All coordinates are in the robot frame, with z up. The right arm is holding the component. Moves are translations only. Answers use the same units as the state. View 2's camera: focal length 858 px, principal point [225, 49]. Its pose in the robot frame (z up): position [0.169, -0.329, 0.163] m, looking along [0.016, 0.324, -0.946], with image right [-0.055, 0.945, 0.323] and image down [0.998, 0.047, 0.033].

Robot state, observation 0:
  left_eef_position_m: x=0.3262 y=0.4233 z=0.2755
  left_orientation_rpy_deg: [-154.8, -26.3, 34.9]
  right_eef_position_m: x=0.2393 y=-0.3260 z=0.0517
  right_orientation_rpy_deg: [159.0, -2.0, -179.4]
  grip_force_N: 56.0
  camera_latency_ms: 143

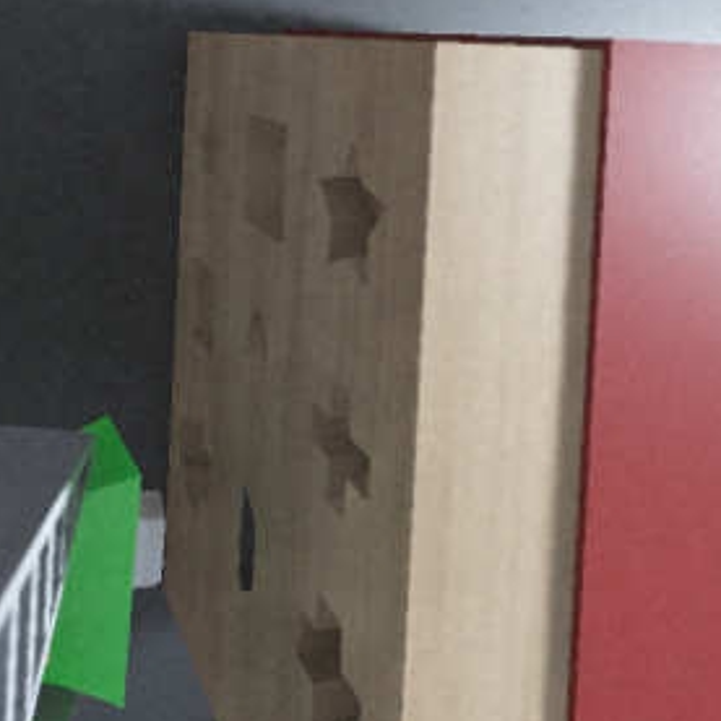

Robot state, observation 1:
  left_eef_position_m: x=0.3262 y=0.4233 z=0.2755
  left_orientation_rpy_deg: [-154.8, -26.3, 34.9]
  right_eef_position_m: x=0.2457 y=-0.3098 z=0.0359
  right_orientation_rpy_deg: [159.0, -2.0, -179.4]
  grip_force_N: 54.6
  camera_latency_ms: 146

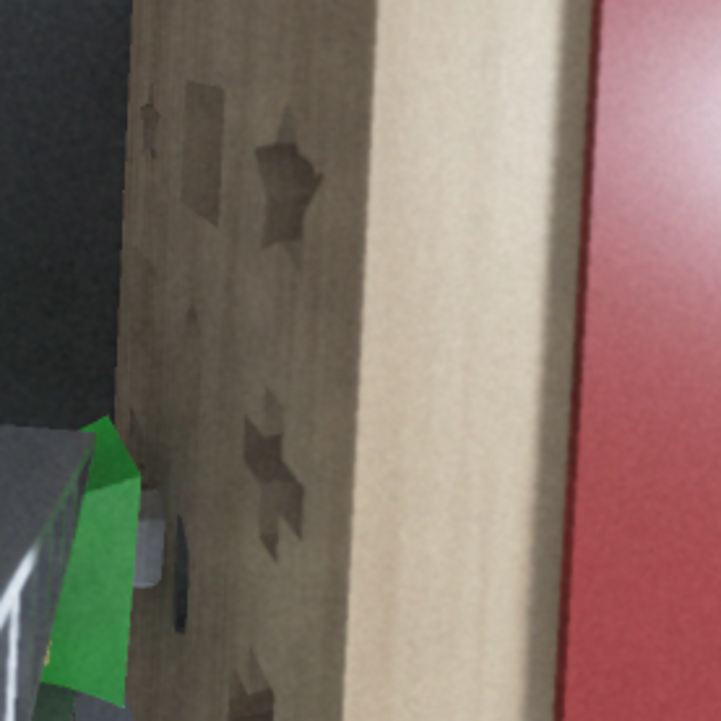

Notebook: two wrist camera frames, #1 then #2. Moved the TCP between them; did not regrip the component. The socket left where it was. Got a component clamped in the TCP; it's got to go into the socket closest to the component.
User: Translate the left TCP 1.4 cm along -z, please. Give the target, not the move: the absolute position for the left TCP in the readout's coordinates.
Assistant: x=0.3262 y=0.4233 z=0.2615
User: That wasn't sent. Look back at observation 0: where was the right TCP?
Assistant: x=0.2393 y=-0.3260 z=0.0517
